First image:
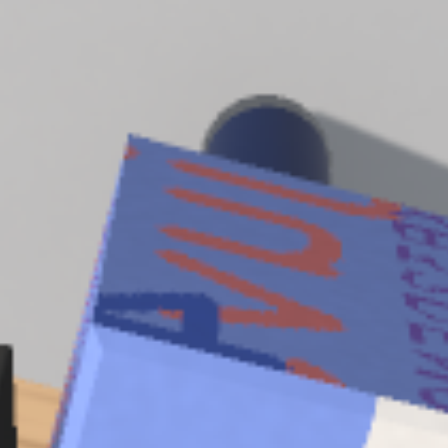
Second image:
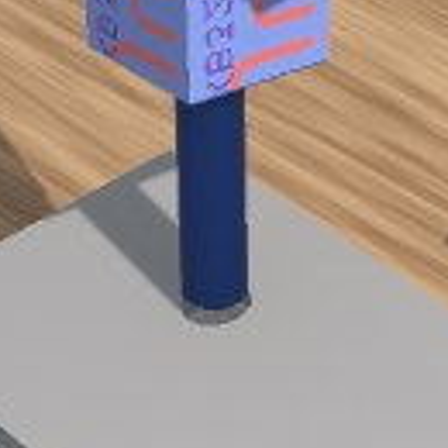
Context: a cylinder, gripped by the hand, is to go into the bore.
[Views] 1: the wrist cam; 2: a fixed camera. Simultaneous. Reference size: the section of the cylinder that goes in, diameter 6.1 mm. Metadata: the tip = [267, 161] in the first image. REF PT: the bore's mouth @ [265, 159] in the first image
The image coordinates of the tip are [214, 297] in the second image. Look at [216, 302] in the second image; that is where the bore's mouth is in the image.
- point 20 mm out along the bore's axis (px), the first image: [264, 220]
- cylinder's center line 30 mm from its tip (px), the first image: [266, 422]
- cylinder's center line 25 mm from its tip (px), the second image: [208, 41]
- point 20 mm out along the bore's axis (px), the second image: [183, 120]
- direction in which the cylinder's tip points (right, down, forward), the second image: [-0.03, 0.87, 0.49]
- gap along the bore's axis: 0.6 mm
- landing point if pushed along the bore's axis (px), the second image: [215, 302]
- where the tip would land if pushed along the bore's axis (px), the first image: [267, 159]

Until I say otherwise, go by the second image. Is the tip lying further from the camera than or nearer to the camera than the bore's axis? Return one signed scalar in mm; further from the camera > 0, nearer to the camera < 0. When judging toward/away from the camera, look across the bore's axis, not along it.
0.1

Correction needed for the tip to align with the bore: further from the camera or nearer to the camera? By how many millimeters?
nearer, 0.1 mm

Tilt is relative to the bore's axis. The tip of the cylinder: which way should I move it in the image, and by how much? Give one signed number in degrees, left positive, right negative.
-8°

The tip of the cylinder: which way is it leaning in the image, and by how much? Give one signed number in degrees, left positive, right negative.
8°

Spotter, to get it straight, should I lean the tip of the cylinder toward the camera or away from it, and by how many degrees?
Away from the camera, 8°

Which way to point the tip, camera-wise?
Away from the camera.
